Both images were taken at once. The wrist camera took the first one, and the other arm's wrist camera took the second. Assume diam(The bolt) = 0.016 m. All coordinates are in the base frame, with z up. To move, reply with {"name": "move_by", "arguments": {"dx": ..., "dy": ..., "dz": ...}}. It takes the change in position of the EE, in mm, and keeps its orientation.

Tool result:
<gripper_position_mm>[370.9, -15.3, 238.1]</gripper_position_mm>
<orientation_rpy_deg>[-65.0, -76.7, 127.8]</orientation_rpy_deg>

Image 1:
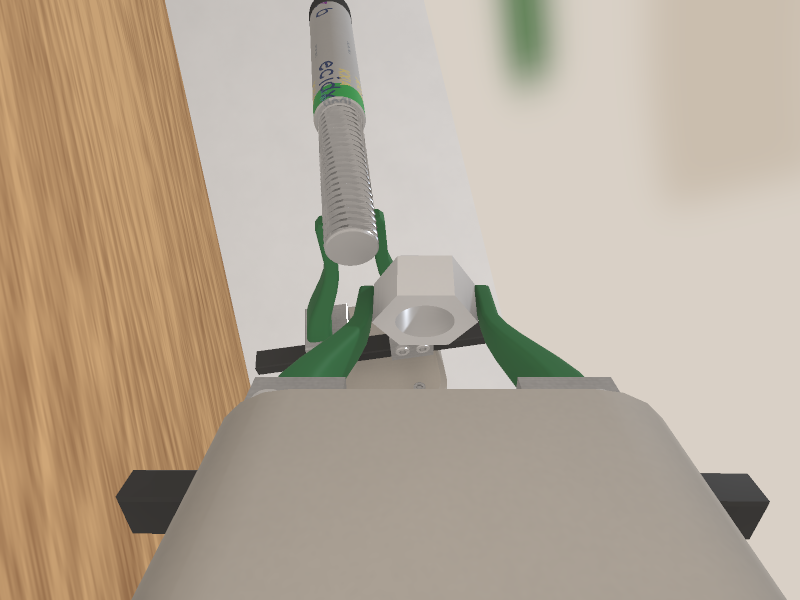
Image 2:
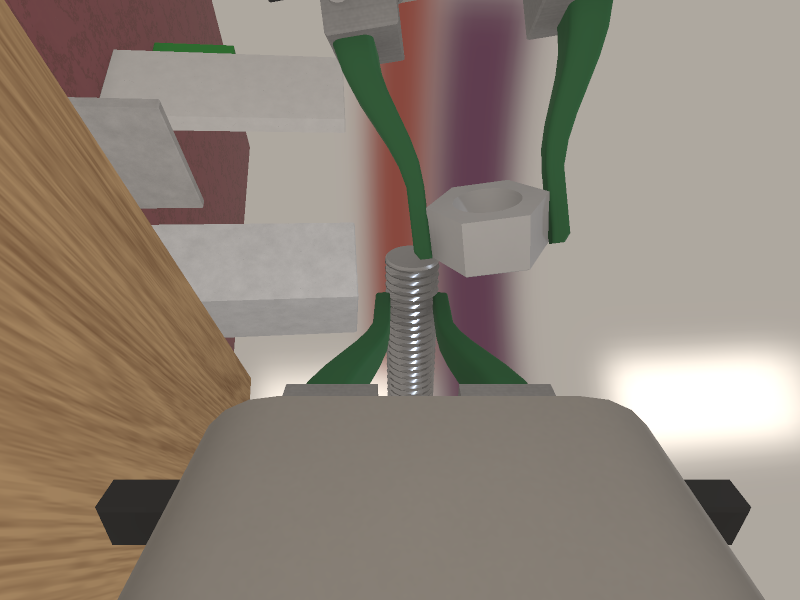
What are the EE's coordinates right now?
[370.9, -15.3, 238.1]
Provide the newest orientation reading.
[-65.0, -76.7, 127.8]
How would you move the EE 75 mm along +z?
{"name": "move_by", "arguments": {"dx": 0.0, "dy": 0.0, "dz": 75.0}}
